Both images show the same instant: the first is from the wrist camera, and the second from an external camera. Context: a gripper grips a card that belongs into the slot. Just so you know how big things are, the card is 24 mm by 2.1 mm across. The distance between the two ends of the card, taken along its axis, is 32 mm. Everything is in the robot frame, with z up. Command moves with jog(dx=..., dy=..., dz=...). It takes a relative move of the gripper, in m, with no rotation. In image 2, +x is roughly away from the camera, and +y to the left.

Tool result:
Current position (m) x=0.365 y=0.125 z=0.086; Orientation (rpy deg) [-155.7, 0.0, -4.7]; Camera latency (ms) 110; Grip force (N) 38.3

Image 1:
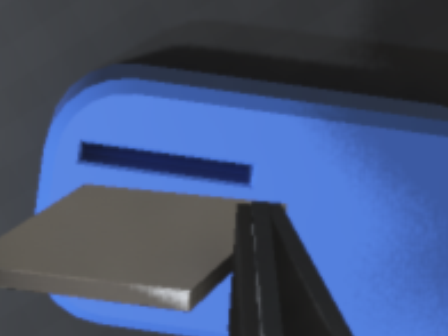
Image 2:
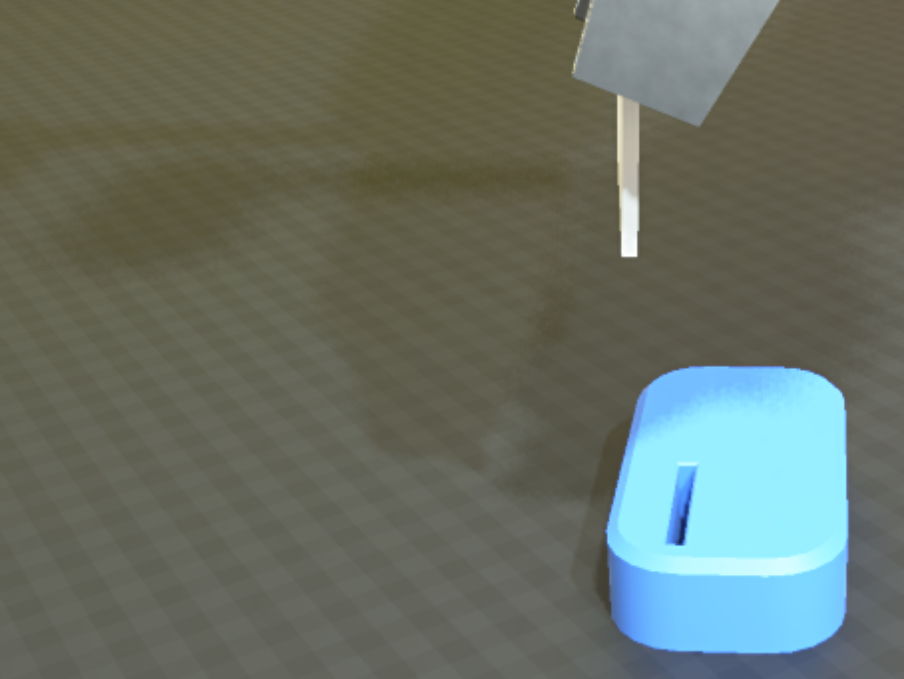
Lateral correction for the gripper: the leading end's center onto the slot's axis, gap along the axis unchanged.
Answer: jog(dx=-0.002, dy=-0.006, dz=0.000)

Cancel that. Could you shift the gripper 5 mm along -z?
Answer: jog(dx=0.000, dy=0.000, dz=-0.005)
